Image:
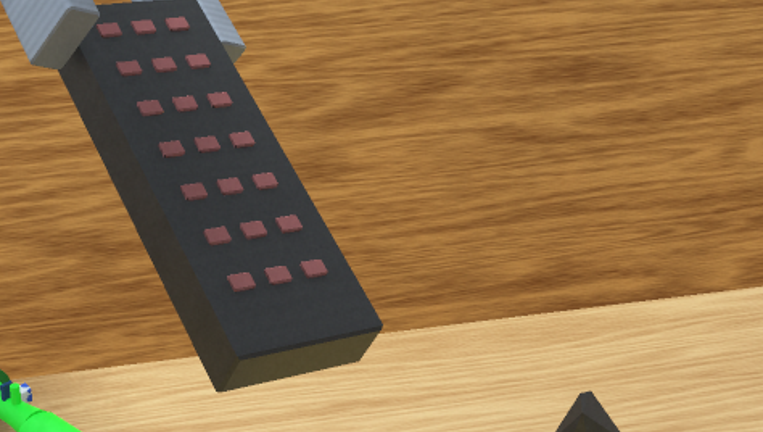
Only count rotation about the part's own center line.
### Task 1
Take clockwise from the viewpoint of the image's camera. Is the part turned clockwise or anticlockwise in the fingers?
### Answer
Anticlockwise
